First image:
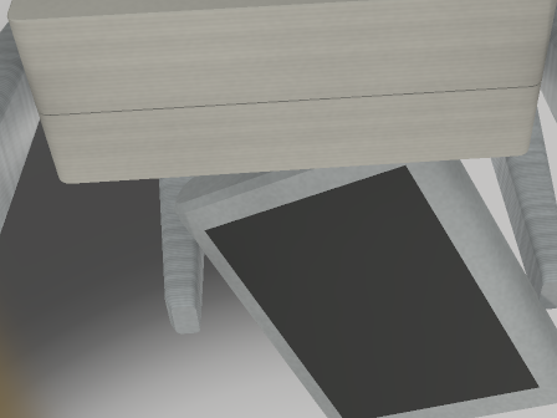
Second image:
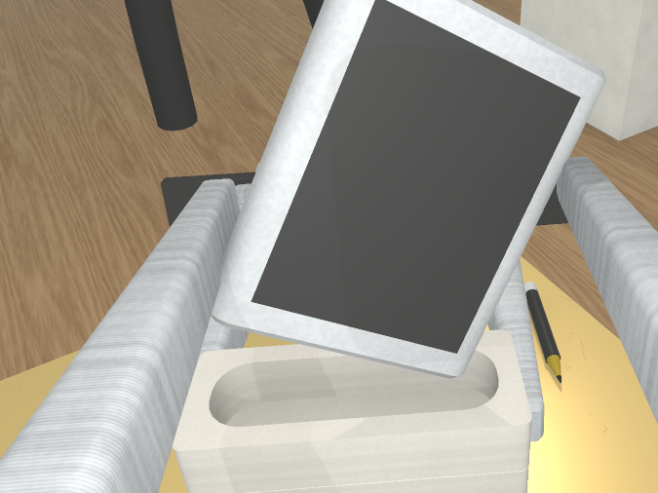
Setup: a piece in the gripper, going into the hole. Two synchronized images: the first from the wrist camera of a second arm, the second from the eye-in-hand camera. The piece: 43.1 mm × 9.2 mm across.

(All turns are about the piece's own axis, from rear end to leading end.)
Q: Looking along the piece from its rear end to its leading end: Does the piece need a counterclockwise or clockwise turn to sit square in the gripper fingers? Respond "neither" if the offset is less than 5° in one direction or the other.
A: Clockwise

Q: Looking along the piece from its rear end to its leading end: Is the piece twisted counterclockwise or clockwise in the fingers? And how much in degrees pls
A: 19° counterclockwise

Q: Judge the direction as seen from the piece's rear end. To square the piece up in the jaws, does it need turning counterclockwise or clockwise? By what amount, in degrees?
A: 19° clockwise

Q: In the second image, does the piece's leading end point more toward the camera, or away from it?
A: Away
